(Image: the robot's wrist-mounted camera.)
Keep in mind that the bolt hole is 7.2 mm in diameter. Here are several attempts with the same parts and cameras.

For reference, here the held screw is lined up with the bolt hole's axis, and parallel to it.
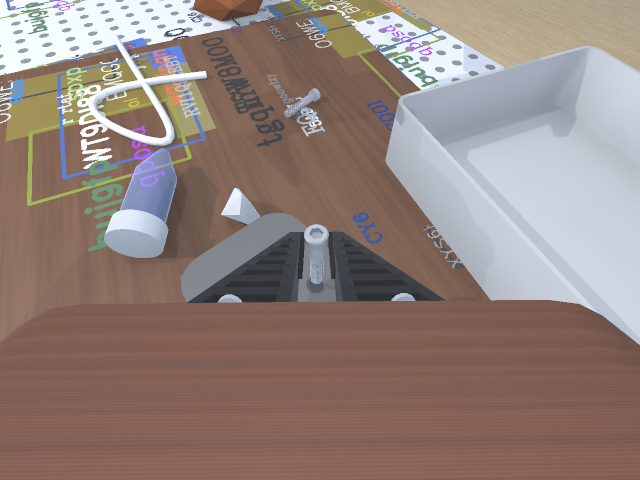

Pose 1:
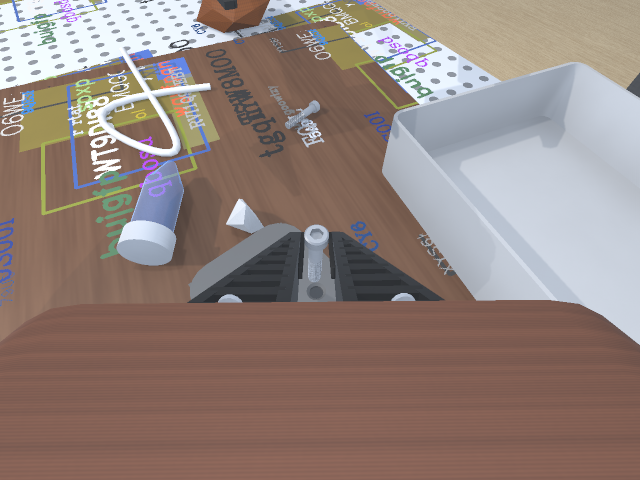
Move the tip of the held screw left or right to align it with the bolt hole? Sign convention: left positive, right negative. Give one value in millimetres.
-0.9
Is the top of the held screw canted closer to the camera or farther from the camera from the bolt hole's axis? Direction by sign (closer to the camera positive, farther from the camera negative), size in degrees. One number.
2
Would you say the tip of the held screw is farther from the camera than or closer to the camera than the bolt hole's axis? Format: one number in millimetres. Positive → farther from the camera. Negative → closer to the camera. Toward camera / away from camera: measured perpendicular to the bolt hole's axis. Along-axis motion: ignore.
-1.3
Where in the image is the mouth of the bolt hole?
(316, 291)
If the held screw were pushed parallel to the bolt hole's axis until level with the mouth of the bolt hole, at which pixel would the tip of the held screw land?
(314, 293)

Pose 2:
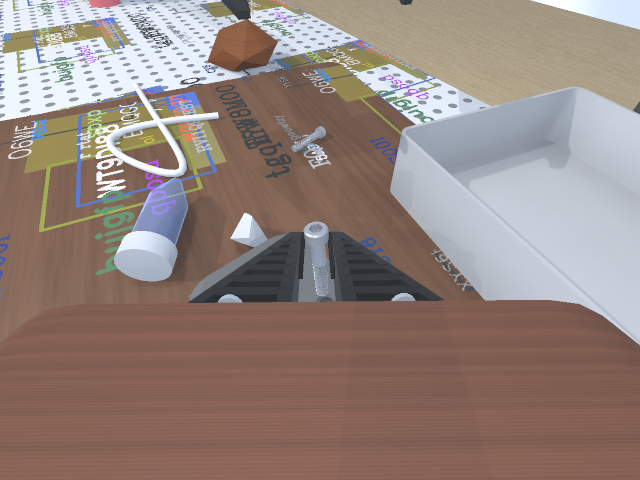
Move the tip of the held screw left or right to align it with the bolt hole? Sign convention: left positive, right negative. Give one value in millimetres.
-2.3
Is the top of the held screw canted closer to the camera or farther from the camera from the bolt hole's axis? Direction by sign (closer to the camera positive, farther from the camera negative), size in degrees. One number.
-7
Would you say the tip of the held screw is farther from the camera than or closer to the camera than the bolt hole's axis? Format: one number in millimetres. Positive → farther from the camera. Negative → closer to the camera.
-0.8
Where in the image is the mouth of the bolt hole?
(327, 302)
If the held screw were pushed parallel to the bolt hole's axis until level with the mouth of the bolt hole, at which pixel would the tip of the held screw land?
(322, 303)

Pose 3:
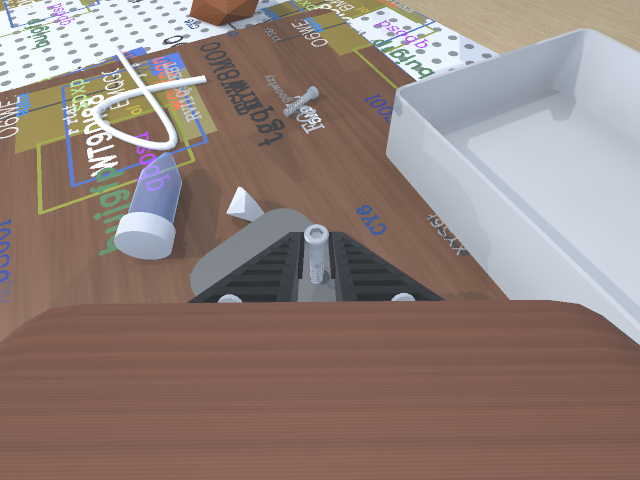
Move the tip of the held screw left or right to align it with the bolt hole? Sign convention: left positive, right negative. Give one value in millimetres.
-3.0
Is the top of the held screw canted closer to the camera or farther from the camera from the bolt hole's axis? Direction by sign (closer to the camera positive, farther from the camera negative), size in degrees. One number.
0
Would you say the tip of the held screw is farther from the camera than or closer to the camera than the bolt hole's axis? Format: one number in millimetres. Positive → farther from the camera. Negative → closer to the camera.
-4.4
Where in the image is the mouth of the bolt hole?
(322, 275)
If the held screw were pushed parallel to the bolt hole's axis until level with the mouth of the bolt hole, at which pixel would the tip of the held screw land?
(317, 284)

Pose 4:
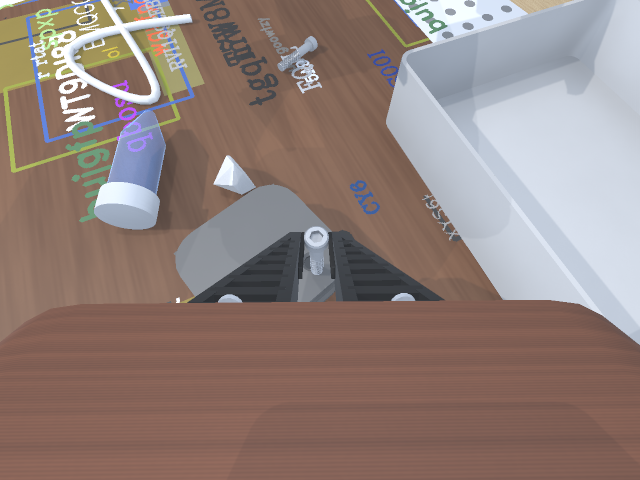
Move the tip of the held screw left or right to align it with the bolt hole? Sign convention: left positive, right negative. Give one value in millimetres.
2.4
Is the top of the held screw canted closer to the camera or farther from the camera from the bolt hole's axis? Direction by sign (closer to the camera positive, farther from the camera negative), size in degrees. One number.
0
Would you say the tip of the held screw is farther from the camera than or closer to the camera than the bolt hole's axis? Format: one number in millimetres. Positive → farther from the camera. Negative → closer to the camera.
-4.2
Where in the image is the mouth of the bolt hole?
(311, 261)
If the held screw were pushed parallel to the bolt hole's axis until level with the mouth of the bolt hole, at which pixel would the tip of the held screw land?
(316, 269)

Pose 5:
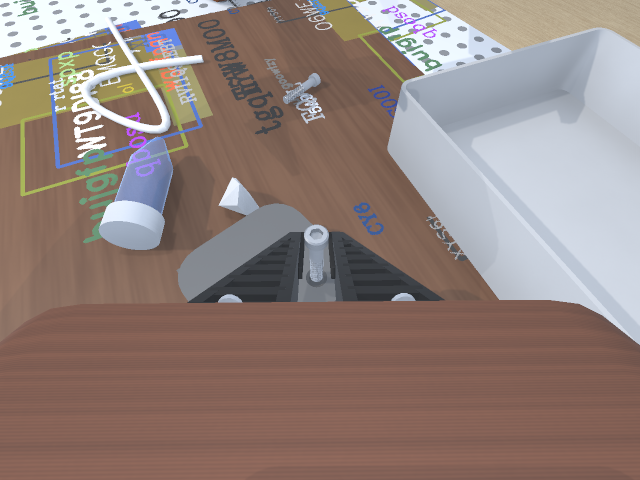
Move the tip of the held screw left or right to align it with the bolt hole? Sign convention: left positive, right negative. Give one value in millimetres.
0.0
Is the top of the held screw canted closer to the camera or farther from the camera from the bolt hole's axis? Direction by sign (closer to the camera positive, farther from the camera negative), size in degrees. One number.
0
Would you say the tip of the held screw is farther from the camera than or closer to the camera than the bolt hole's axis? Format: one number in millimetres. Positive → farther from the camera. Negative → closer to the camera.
0.0
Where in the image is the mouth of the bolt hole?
(316, 277)
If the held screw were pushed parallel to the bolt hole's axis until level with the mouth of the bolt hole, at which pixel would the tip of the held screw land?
(316, 277)

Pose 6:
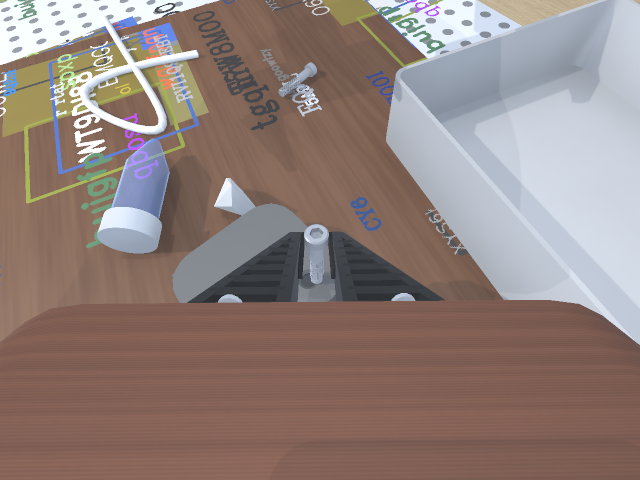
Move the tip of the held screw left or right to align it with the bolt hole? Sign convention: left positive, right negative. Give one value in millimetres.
3.7
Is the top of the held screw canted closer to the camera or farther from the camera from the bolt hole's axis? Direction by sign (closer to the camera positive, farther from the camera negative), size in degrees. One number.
-4
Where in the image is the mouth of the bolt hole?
(308, 279)
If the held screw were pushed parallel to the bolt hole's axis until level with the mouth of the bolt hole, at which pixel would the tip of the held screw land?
(316, 278)

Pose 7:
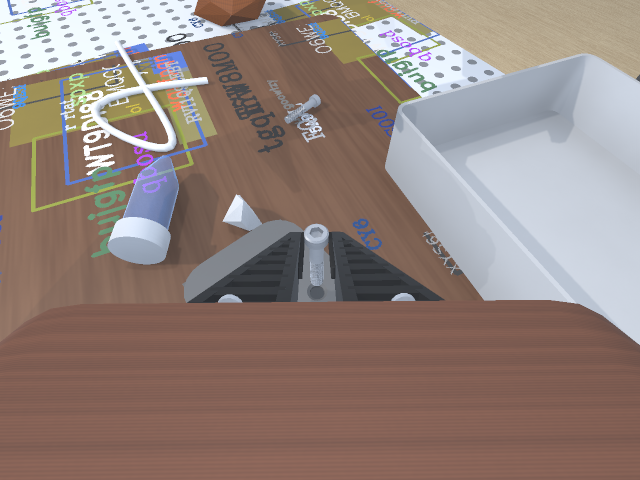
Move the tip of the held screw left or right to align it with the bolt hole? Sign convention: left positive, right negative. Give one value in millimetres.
-0.2
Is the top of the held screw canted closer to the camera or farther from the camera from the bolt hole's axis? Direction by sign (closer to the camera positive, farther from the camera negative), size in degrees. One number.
-2
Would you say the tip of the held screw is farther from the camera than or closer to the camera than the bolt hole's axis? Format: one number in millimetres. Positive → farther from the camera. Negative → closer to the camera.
0.4
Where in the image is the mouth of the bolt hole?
(317, 291)
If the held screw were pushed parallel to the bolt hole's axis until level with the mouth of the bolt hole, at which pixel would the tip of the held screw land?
(316, 290)
